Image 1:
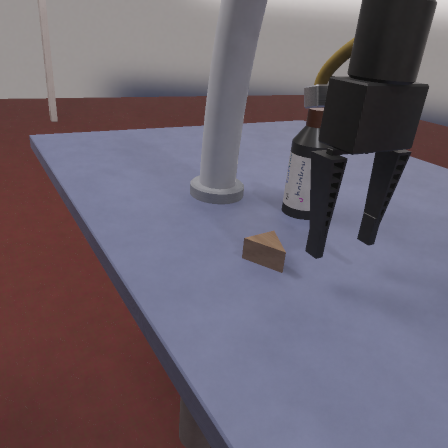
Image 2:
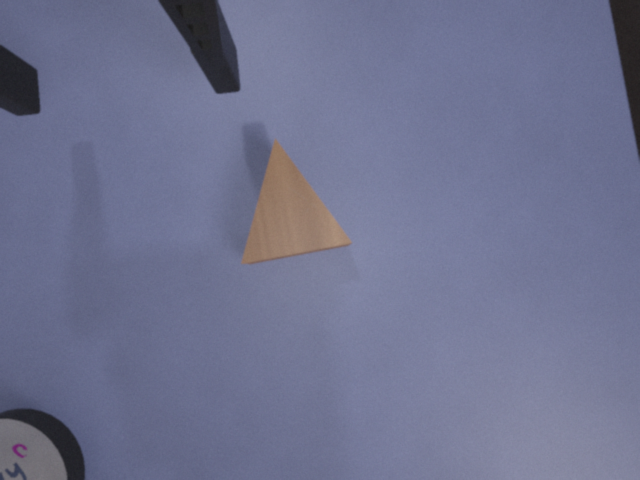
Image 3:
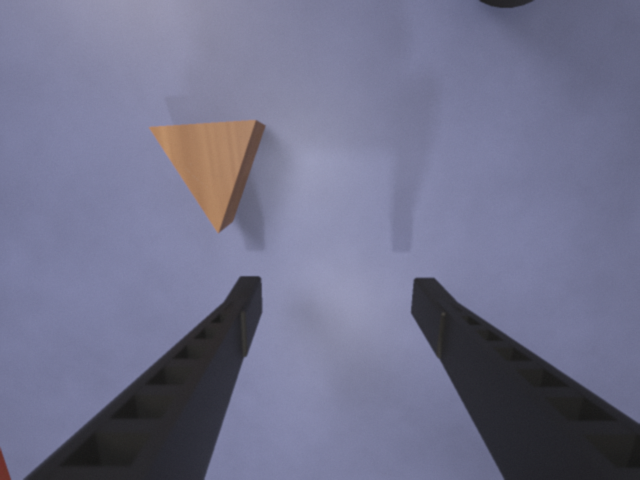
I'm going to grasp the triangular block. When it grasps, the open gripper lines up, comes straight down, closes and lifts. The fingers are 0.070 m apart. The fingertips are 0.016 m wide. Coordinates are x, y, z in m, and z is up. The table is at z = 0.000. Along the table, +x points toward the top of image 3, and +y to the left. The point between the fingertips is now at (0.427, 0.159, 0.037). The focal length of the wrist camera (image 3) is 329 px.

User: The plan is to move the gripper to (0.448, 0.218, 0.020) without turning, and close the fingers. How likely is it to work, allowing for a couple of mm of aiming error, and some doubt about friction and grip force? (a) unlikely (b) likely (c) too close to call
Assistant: c

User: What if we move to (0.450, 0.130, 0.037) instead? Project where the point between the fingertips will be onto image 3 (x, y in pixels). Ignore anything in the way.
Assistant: (402, 249)

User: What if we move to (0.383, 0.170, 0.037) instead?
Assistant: (315, 377)
